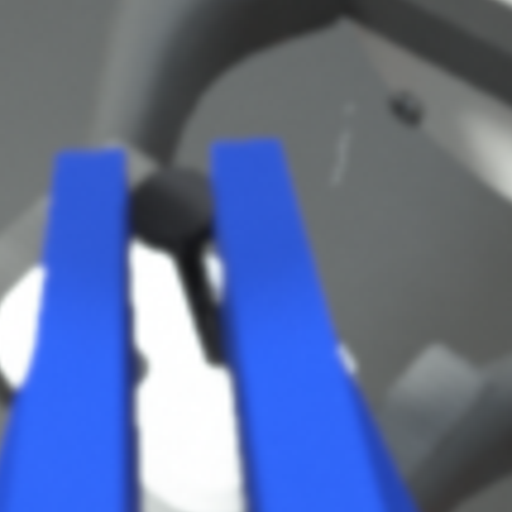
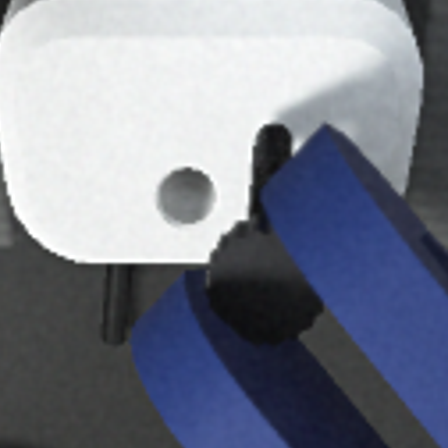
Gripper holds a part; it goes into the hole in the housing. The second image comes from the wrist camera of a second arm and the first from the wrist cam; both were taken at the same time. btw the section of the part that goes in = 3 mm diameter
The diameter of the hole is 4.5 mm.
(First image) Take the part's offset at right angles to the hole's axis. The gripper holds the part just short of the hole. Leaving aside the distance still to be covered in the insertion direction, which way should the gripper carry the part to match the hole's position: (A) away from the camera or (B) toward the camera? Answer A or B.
A
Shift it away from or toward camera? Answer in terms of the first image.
Away
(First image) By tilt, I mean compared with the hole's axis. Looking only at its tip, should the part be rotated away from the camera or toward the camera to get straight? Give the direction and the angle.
Away from the camera, 5.2°
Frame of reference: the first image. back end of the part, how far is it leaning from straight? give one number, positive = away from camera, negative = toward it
+5.2°
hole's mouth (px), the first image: (127, 366)
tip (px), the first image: (218, 356)
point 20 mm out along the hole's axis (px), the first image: (74, 248)
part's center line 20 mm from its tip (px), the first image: (174, 214)
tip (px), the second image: (273, 143)
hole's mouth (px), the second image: (188, 198)
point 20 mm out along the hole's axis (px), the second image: (184, 354)
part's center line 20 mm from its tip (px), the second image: (266, 279)
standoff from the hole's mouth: 1.6 mm
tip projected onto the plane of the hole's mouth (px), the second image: (272, 133)
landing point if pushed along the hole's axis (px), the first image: (221, 365)
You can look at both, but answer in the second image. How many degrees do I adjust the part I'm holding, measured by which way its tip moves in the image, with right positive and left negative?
-3.7°
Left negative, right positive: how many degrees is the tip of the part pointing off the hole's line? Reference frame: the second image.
3.7°
